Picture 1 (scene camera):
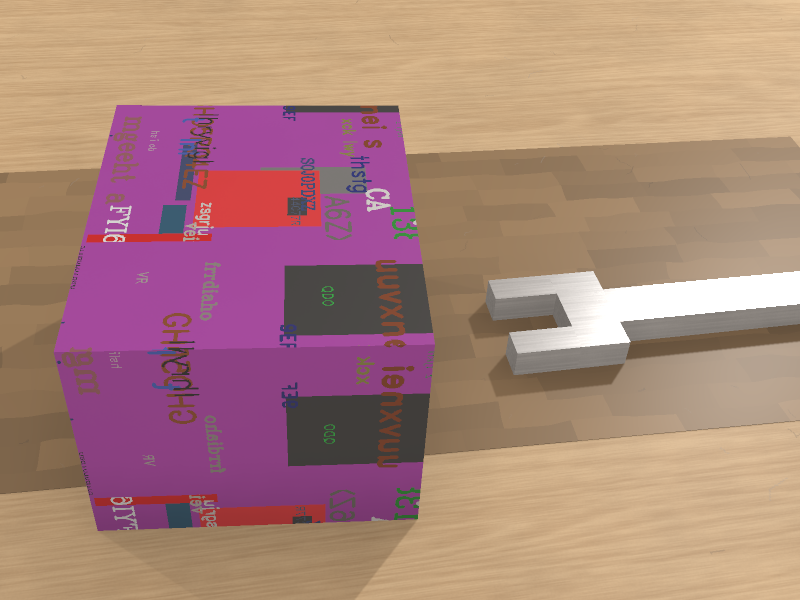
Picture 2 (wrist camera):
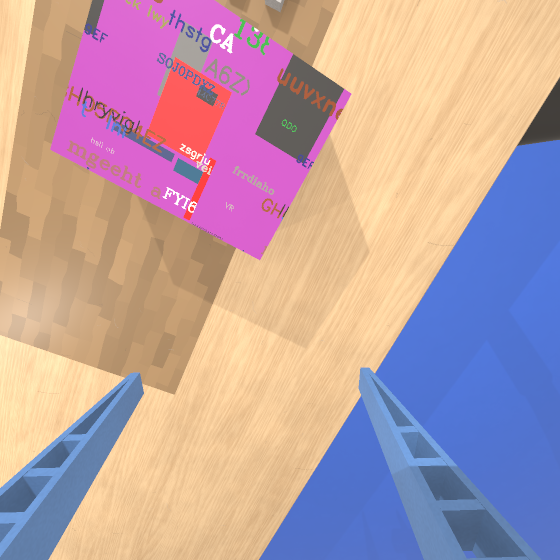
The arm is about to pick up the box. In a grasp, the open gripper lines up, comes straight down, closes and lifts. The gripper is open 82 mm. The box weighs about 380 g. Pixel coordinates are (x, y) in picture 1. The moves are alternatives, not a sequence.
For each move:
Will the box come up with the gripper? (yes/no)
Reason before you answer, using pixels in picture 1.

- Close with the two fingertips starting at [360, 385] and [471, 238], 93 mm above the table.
Way in: clear.
Between the pads: nothing. They close 3 mm short of it.
Answer: no

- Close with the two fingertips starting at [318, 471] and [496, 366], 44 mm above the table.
Way in: clear.
The fingers overlap it by 46 mm from their tips.
They meet a corner or a slope.
That's too steep for friction to hold.
Answer: no
